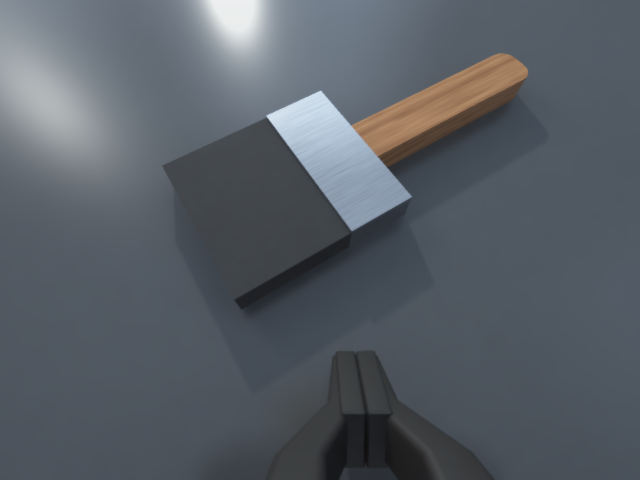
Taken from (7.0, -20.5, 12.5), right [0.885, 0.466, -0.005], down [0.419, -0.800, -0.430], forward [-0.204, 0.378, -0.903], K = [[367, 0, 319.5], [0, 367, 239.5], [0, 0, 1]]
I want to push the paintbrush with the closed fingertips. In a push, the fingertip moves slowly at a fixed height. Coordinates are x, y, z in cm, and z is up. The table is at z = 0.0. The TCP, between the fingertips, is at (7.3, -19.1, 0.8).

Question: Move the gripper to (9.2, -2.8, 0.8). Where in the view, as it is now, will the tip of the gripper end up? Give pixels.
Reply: (545, 60)

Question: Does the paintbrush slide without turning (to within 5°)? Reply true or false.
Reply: true

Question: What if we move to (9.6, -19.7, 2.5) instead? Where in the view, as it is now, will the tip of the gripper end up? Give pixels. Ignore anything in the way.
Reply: (434, 437)

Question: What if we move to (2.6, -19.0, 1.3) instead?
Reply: (222, 295)

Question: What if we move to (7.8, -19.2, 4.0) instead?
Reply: (383, 375)
